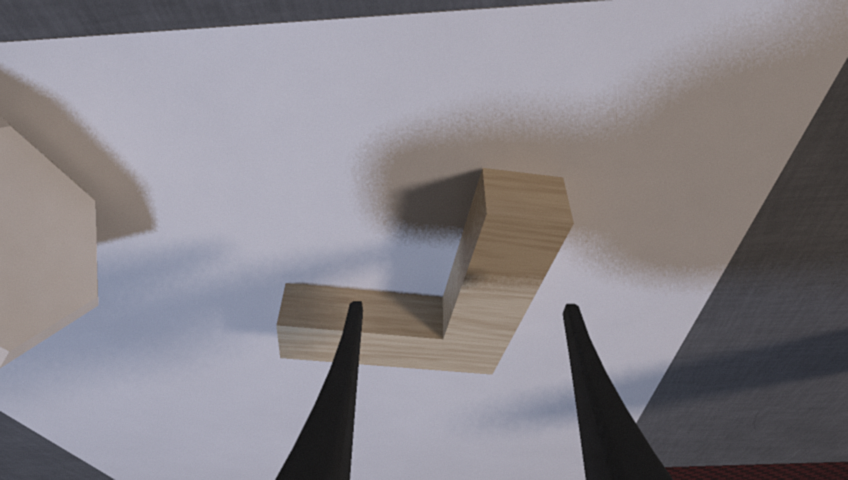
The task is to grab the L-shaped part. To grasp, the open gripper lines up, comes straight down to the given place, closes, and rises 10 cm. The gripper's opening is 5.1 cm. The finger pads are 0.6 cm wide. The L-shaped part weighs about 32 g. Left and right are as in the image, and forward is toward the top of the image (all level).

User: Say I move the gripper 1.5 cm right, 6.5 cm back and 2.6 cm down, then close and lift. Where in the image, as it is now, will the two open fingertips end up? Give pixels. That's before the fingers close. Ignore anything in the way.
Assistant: (423, 344) and (558, 345)

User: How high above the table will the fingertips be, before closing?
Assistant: 0.7 cm

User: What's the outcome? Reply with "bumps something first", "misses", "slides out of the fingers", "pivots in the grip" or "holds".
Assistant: bumps something first

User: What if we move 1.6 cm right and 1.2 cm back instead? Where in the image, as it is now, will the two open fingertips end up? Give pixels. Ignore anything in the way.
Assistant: (424, 330) and (613, 332)

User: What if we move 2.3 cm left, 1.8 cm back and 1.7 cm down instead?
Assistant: (294, 291) and (464, 293)
